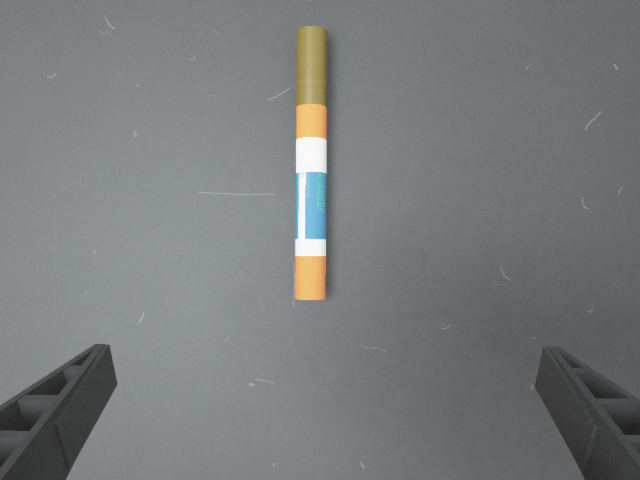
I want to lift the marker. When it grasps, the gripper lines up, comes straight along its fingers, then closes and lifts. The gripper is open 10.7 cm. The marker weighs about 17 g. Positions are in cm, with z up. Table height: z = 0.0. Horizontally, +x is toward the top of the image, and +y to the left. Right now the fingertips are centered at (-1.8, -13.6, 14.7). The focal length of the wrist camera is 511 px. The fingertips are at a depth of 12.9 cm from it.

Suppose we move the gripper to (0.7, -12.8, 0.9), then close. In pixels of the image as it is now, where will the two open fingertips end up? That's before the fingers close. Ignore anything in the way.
(207, 254) and (412, 255)

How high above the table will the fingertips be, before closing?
0.9 cm

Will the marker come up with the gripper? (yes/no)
yes

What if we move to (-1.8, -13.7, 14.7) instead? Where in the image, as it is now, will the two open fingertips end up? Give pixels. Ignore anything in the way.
(114, 364) and (539, 366)

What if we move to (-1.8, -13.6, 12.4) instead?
(145, 346) and (506, 348)

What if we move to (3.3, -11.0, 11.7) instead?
(71, 178) and (412, 178)

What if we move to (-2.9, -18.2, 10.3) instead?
(301, 366) and (619, 367)

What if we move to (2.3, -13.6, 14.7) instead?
(114, 200) and (537, 201)
